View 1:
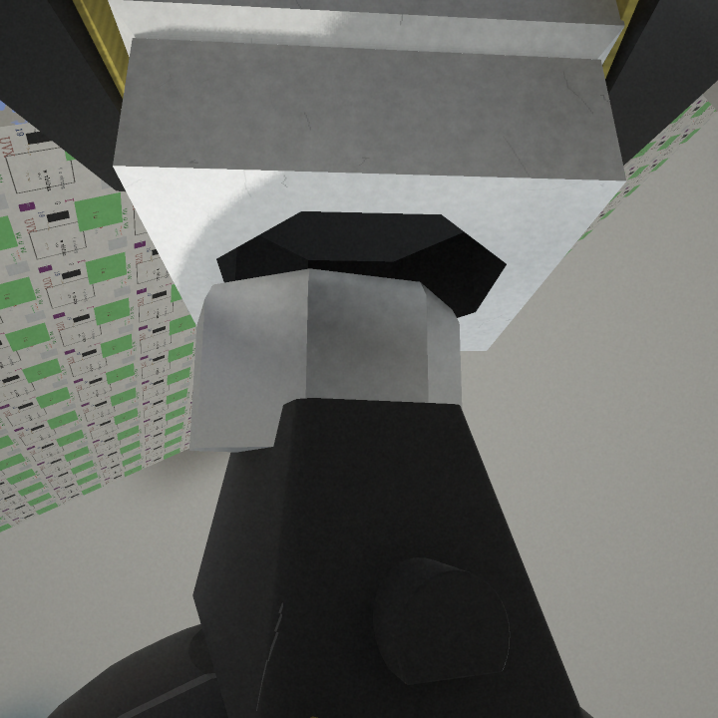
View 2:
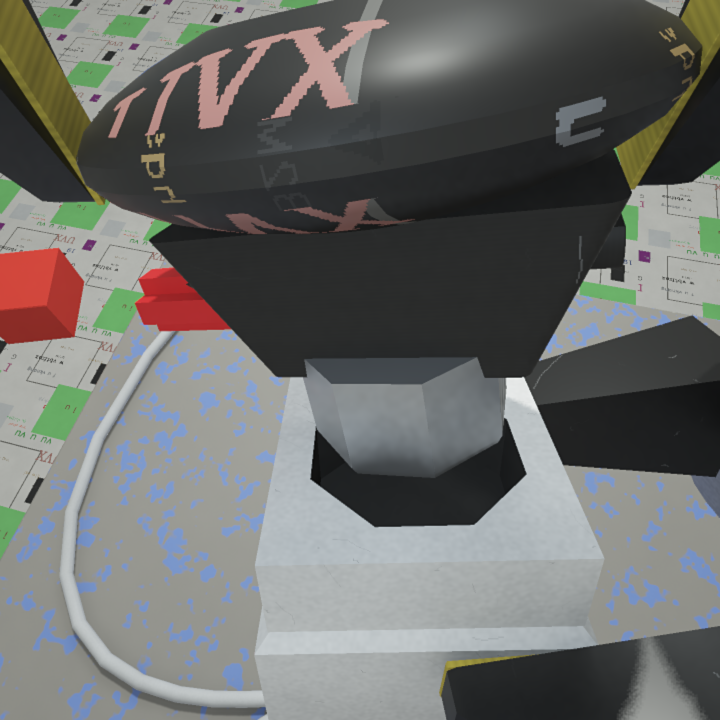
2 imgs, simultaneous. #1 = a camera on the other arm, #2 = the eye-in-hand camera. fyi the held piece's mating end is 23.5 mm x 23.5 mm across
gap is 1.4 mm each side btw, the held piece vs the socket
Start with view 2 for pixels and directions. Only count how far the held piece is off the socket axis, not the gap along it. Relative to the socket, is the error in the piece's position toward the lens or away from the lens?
Away from the lens
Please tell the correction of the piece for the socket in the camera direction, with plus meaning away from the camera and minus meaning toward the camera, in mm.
-3.3 mm
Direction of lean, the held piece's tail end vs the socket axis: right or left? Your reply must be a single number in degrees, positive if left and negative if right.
9
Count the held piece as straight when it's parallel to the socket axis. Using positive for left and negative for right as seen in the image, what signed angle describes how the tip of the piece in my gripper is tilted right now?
-9°
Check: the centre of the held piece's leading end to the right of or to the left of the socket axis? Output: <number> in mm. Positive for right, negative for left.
-0.2
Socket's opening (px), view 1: [360, 288]
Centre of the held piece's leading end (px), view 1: [326, 311]
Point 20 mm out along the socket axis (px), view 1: [364, 495]
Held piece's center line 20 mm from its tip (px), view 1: [323, 525]
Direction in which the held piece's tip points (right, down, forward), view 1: [0.00, -0.98, 0.19]
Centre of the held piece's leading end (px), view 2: [413, 416]
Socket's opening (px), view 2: [414, 447]
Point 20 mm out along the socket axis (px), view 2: [418, 308]
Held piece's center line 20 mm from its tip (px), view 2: [390, 277]
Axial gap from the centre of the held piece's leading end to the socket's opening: 2.5 mm
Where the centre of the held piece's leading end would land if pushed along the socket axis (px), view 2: [413, 431]
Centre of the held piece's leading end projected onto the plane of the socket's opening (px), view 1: [326, 287]
